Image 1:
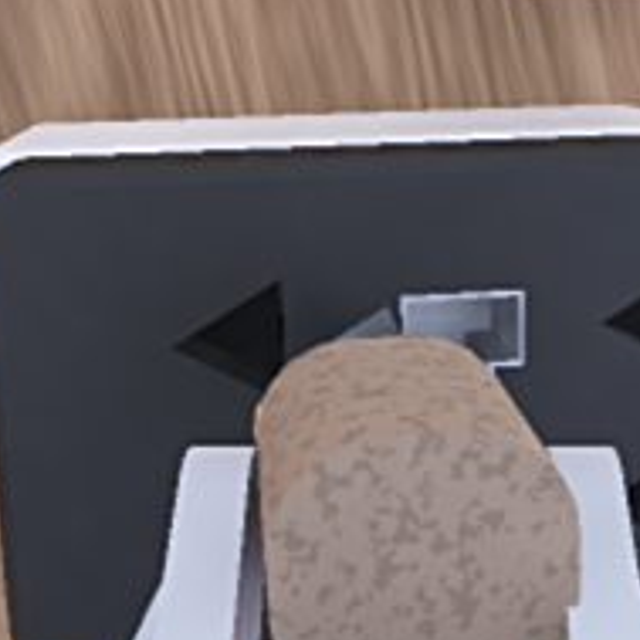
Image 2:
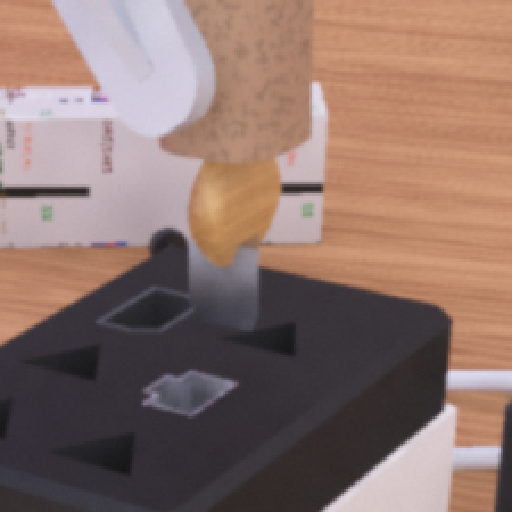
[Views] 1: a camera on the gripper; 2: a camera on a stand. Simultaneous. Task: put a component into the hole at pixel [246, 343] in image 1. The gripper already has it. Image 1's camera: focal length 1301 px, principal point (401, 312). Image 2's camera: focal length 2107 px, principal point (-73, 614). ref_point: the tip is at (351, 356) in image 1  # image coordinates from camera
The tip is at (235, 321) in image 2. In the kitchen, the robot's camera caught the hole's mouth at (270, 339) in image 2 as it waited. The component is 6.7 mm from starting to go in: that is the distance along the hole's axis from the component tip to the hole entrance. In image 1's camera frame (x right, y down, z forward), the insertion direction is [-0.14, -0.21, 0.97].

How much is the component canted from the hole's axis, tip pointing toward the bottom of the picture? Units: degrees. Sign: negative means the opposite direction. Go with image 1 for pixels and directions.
-2

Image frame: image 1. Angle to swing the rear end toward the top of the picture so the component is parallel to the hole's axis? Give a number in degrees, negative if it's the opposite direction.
2

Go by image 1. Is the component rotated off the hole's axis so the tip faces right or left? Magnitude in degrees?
0°

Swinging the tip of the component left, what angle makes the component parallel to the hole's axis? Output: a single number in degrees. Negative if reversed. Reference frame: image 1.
0

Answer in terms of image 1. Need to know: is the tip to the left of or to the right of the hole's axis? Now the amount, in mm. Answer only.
10 mm right

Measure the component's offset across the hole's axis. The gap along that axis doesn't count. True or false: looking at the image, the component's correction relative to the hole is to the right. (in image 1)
False
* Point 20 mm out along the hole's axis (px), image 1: (252, 395)
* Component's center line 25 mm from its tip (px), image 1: (380, 441)
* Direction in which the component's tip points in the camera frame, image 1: [-0.13, -0.25, 0.96]
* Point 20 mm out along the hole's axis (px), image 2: (275, 215)
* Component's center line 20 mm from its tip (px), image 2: (235, 191)
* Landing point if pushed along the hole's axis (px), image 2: (233, 362)
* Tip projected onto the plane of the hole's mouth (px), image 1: (345, 341)

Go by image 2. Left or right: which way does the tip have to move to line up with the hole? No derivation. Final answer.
Right

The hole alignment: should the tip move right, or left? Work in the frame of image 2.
Right
